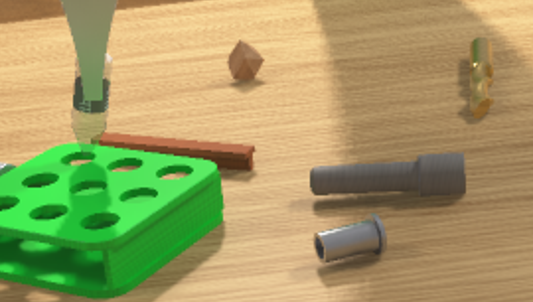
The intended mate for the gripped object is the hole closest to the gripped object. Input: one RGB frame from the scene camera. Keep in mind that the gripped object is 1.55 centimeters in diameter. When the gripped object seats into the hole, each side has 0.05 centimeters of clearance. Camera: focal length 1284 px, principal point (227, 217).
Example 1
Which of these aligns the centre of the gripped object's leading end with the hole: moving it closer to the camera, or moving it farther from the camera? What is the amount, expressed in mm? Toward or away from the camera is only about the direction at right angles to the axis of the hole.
Can't tell exactly from this view: probably between 4 mm closer and 7 mm farther. A closer look or another angle would help.
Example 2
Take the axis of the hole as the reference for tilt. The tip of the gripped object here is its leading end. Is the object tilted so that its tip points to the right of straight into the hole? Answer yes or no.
no
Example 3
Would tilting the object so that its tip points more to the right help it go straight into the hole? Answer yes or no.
yes
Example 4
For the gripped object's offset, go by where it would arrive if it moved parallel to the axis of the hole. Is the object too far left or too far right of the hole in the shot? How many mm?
Right, 4 mm
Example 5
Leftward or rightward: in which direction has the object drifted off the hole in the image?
Rightward
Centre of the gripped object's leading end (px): (86, 154)
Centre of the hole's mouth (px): (78, 158)
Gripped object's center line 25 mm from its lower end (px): (90, 103)
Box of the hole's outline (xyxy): [60, 151, 96, 165]
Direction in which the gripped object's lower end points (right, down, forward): [-0.13, 0.88, 0.46]
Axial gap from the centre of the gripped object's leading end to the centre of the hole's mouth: 2 mm
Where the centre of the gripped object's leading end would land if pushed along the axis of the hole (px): (87, 159)
